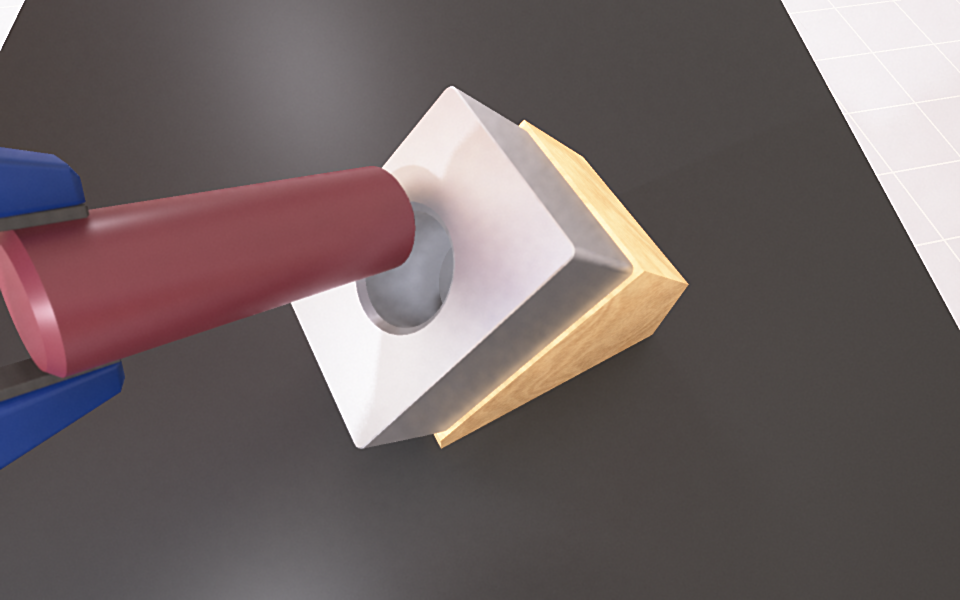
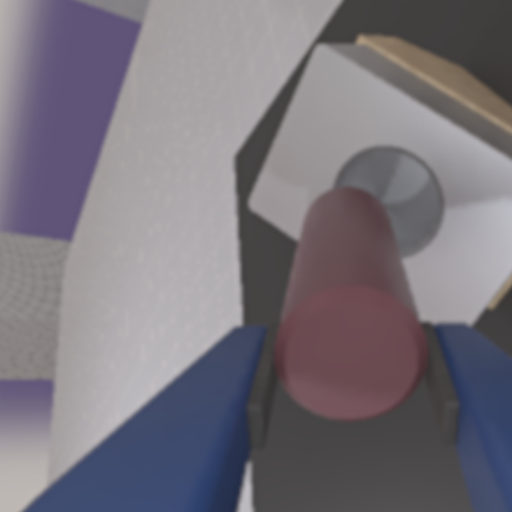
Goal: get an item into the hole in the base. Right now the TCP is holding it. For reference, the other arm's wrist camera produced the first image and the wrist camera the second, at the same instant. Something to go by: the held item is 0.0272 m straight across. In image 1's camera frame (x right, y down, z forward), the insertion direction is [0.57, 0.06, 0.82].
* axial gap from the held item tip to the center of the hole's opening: 4 mm

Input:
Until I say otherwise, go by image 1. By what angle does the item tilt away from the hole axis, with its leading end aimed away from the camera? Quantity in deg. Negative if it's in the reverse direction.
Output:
-3.4

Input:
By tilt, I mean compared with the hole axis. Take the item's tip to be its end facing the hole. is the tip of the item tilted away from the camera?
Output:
no
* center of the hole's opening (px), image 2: (386, 204)
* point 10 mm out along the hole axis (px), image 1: (374, 263)
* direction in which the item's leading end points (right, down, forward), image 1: [0.65, -0.29, 0.71]
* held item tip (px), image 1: (385, 217)
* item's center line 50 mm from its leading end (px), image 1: (195, 263)
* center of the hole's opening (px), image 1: (401, 268)
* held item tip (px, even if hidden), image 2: (346, 228)

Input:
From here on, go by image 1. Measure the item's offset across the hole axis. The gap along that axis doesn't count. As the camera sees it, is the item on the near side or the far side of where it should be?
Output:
the far side

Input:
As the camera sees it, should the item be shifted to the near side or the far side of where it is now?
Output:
the near side
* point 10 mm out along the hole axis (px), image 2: (375, 213)
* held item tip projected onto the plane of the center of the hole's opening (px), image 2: (351, 223)
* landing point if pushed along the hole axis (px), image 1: (396, 220)

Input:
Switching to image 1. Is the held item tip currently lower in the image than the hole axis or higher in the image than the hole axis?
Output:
higher
